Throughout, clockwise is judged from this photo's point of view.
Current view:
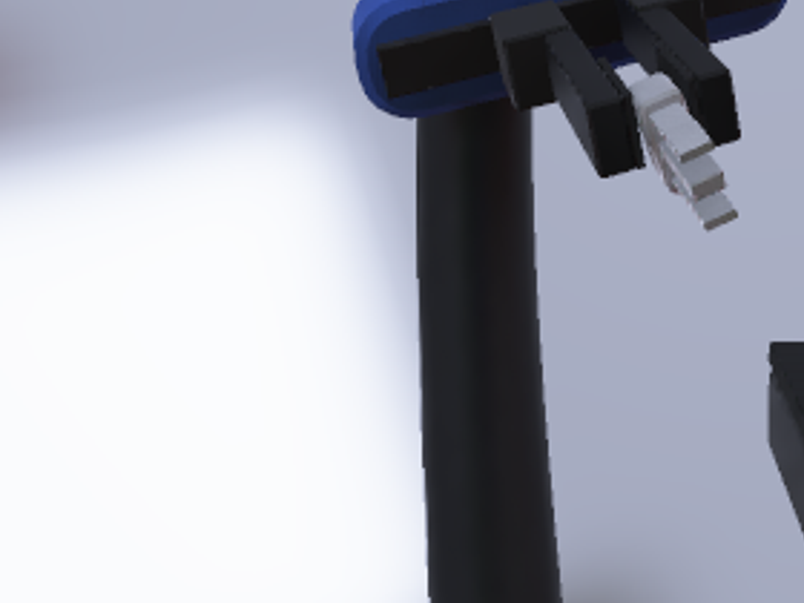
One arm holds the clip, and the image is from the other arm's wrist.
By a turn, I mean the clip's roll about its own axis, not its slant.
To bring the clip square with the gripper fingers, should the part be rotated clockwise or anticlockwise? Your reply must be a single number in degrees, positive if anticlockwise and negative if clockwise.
-9
